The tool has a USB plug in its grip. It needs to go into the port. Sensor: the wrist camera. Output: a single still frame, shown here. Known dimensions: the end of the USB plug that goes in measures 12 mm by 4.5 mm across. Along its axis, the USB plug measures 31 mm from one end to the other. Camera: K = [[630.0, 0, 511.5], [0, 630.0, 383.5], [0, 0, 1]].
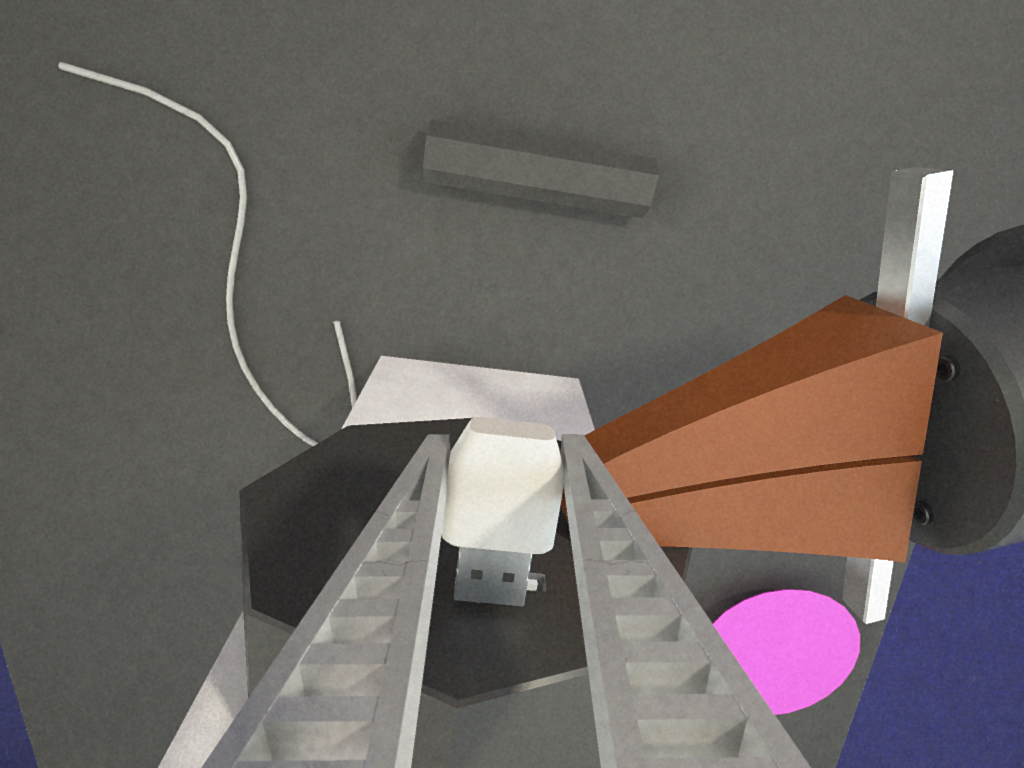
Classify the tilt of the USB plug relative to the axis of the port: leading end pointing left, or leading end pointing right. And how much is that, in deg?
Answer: 0 deg
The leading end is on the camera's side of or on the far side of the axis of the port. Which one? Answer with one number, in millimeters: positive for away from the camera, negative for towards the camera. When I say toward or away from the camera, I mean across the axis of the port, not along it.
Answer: -7.3
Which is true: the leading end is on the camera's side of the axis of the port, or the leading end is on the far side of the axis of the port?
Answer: camera's side
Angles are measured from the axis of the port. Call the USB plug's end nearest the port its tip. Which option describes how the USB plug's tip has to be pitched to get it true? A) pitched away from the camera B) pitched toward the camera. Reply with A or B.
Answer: A
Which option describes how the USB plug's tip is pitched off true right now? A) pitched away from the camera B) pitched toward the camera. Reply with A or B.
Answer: B
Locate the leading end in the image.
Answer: [488, 595]
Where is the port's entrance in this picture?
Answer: [512, 579]
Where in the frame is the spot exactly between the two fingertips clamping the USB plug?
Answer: [505, 448]
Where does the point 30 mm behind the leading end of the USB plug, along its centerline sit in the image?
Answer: [511, 437]
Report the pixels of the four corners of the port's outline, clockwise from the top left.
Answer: [478, 567], [544, 574], [546, 591], [478, 585]
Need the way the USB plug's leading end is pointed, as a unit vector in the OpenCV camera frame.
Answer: [-0.13, 0.94, 0.33]
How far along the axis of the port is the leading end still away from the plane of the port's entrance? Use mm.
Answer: 1.7 mm
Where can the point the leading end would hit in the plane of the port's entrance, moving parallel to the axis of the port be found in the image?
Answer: [487, 603]
